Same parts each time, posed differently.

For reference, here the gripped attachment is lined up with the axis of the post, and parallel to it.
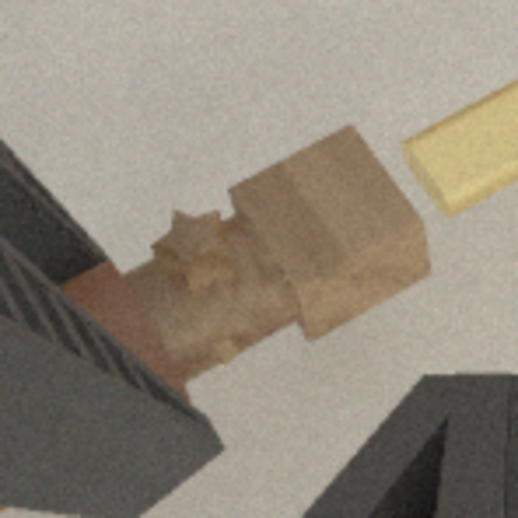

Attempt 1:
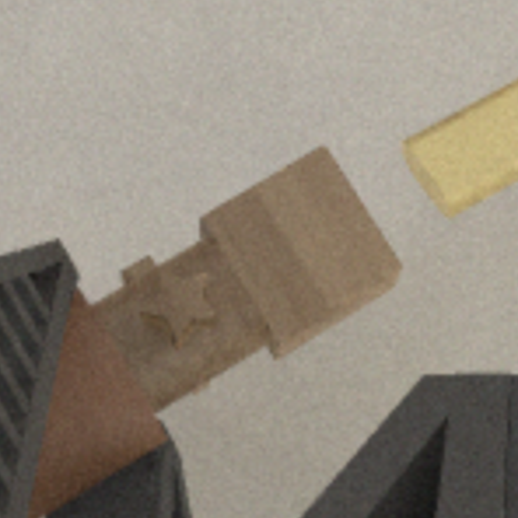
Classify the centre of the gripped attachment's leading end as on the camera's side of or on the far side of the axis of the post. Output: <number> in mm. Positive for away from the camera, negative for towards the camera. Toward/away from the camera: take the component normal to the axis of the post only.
0.2
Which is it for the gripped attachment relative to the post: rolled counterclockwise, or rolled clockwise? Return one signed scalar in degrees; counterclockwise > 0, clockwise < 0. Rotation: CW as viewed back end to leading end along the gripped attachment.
-23
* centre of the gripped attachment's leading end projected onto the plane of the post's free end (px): (425, 180)

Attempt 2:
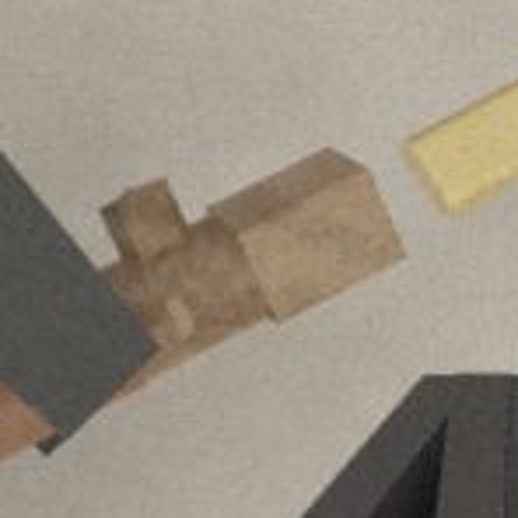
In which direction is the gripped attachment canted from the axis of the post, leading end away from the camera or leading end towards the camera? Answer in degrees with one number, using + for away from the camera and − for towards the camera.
-1
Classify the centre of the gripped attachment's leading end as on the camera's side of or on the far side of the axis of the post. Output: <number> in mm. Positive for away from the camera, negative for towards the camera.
-2.1
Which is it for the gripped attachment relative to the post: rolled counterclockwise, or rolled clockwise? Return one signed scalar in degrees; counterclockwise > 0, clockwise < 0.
40
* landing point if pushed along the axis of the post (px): (423, 169)

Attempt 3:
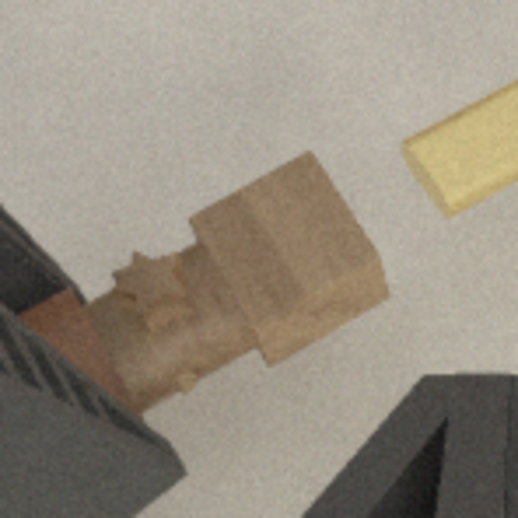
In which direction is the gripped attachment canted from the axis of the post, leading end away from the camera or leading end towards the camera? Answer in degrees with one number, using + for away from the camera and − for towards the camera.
-3
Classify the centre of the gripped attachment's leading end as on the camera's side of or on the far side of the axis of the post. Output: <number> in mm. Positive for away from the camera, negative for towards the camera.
5.6
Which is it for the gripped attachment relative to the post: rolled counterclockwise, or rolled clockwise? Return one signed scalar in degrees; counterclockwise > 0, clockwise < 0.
-6
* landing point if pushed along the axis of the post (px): (418, 186)

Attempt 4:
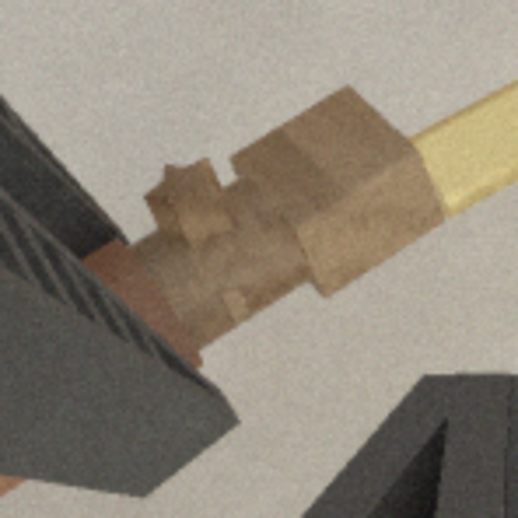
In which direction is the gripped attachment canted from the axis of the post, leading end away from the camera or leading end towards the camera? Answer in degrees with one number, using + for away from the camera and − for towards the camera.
0
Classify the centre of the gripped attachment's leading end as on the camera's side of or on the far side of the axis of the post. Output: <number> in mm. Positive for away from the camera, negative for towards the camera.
-6.7
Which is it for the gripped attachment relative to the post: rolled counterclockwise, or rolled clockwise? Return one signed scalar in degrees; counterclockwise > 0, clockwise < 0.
16
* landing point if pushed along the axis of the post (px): (416, 140)
